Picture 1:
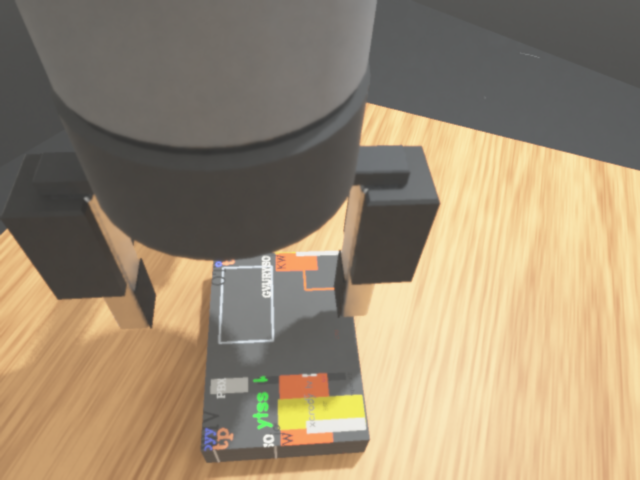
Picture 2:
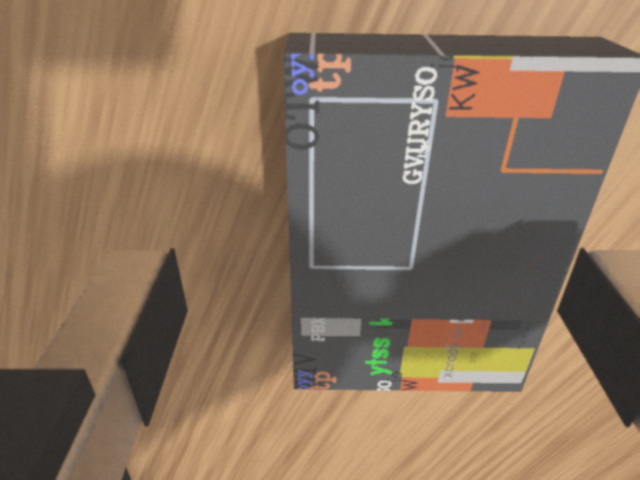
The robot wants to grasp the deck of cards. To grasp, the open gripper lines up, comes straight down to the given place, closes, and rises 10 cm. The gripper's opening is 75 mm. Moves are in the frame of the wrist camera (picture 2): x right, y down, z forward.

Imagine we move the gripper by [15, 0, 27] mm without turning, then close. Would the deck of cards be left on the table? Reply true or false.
false

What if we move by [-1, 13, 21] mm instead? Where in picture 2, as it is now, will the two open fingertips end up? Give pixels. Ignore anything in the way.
[202, 328] and [517, 329]

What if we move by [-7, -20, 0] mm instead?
[147, 176] and [532, 176]

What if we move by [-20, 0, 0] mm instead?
[79, 280] and [464, 280]
